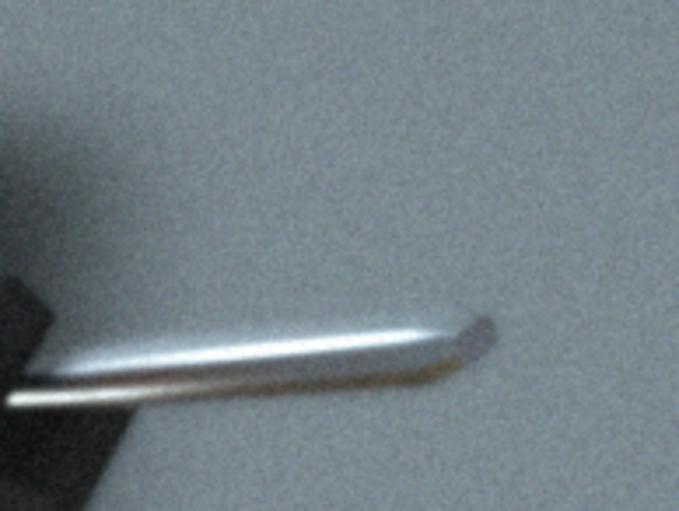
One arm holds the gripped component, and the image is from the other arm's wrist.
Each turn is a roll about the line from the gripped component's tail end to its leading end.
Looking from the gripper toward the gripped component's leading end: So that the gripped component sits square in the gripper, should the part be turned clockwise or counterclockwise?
clockwise
